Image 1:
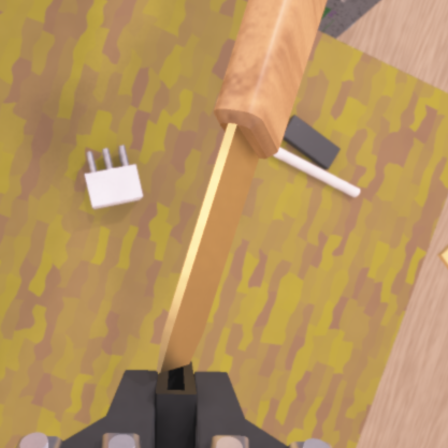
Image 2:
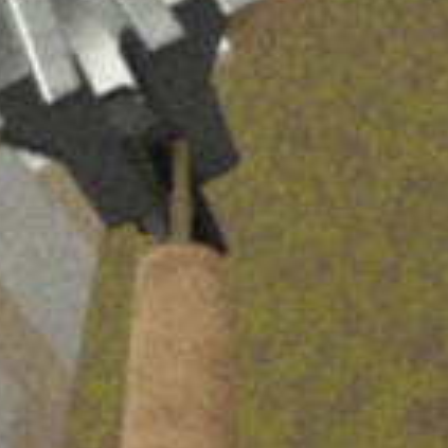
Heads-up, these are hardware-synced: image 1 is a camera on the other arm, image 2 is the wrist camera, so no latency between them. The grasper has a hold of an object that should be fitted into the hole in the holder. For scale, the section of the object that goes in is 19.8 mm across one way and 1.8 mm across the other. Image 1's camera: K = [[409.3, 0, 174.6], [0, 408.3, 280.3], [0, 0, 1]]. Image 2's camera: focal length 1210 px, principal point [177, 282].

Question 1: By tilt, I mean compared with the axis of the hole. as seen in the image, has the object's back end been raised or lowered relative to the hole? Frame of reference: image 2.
it's been lowered.
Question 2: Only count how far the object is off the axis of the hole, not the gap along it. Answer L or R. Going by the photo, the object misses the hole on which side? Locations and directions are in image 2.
L
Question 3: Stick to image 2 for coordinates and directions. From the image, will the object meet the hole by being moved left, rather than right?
No
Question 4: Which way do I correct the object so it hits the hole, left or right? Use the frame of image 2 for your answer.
right
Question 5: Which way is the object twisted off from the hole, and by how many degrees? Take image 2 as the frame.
Clockwise, 25°
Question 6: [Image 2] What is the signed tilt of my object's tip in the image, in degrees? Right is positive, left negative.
14°
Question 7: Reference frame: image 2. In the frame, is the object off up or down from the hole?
up
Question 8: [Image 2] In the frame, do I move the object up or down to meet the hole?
down
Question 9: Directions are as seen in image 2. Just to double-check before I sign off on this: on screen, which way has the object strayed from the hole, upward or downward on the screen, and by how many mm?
Upward, 3 mm
